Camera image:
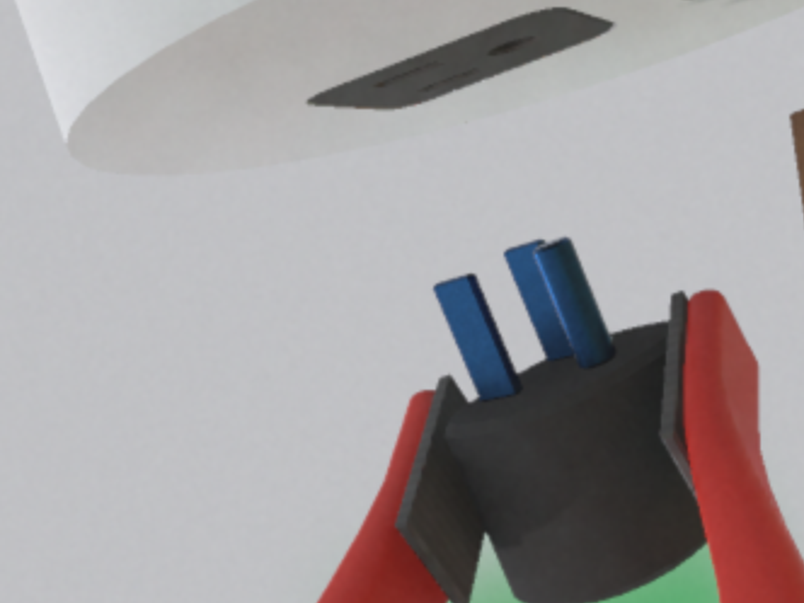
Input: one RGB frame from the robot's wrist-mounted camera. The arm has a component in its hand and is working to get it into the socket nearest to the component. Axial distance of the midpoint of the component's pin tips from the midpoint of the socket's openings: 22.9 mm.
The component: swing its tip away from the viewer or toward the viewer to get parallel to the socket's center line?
Away

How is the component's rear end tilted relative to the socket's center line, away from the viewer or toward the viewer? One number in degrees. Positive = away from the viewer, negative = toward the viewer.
7.3

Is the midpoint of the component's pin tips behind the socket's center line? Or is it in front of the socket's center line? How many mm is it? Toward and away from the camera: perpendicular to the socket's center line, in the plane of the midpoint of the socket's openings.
Behind, 2 mm

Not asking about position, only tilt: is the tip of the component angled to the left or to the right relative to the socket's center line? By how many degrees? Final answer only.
Left, 3.4 degrees

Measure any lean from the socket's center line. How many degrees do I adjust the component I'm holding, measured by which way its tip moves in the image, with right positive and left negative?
3.4°

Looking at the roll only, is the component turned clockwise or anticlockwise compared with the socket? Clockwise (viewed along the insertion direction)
Anticlockwise
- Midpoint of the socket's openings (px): (469, 62)
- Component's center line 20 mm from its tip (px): (579, 404)
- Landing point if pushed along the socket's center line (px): (454, 70)
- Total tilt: 8.1 degrees
